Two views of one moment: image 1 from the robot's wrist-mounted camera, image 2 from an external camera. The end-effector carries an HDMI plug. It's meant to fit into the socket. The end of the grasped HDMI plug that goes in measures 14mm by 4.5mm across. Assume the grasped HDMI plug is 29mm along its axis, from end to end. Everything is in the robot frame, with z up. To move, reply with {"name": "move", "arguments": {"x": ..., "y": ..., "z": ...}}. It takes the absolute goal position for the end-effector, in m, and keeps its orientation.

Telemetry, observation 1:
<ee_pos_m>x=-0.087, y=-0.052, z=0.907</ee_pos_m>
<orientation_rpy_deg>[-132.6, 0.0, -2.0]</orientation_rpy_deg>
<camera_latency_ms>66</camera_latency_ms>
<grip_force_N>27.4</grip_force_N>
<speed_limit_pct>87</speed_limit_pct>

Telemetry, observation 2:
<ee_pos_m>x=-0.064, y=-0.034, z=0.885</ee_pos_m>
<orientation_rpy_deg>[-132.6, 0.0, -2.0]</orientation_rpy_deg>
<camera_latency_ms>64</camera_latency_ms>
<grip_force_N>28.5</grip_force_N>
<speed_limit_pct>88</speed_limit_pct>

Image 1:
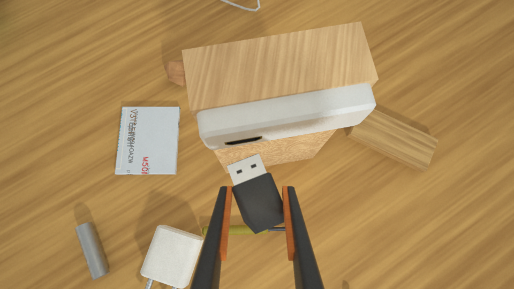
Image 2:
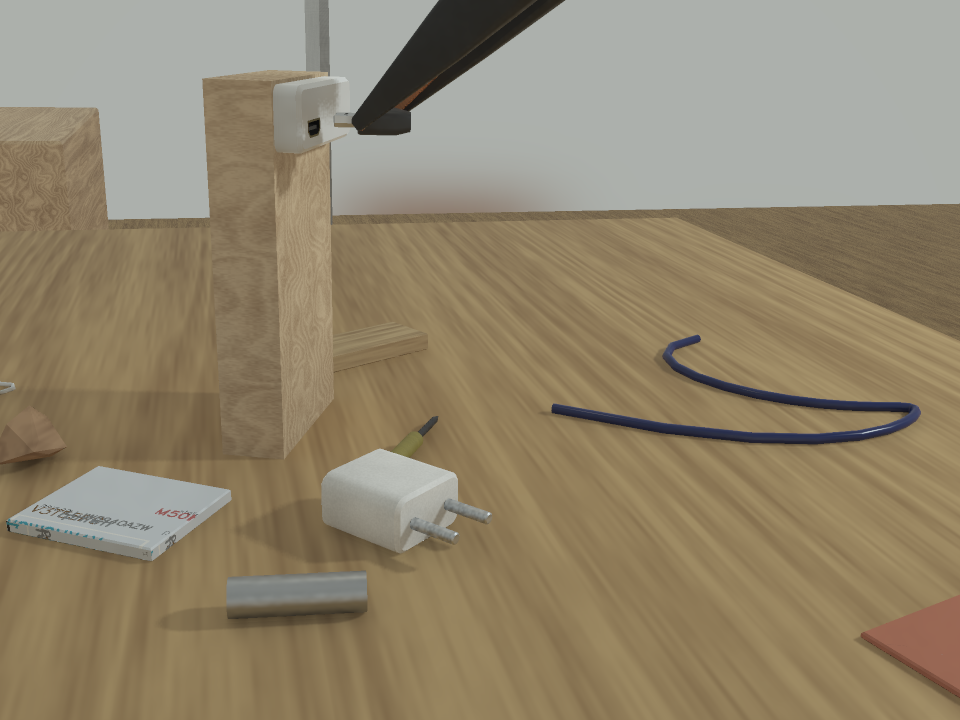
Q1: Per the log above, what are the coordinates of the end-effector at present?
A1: x=-0.064, y=-0.034, z=0.885

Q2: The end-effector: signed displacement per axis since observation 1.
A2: x=0.023, y=0.018, z=-0.022

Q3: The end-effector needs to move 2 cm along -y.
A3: {"name": "move", "arguments": {"x": -0.064, "y": -0.054, "z": 0.885}}

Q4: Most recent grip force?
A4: 28.5 N
